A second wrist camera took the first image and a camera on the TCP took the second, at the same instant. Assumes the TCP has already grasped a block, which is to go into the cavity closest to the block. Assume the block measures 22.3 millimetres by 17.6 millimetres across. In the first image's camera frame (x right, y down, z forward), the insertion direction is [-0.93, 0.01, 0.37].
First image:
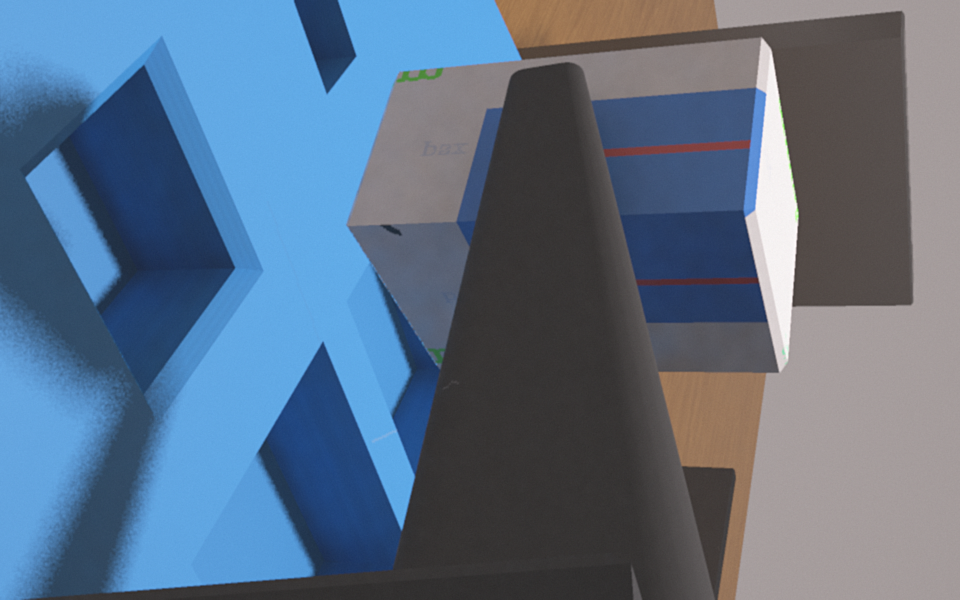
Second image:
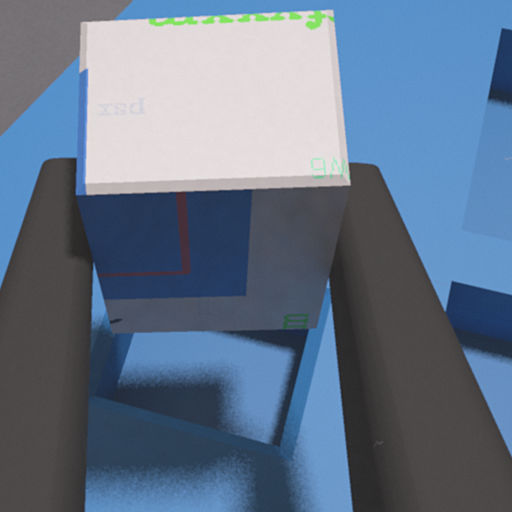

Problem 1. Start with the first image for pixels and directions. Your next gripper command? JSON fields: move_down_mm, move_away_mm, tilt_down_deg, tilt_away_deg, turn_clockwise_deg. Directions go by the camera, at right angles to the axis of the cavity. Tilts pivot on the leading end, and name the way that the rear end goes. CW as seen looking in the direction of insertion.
{"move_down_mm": -0.8, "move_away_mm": -0.5, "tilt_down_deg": 0, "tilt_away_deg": 0, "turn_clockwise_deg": 17}
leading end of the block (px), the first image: [413, 226]
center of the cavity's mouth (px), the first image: [160, 228]
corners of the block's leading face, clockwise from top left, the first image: [393, 83], [467, 226], [432, 359], [345, 224]
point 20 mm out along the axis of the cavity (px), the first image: [333, 220]
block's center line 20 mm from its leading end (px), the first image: [622, 217]
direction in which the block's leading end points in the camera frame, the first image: [-0.93, 0.01, 0.37]
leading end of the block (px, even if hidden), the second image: [211, 260]
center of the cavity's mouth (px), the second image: [206, 344]
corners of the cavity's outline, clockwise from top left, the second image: [138, 255], [316, 298], [280, 442], [93, 391]
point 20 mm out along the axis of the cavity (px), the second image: [204, 287]
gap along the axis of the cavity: 28.1 mm
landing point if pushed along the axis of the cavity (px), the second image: [213, 346]
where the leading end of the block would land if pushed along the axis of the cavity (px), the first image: [164, 235]
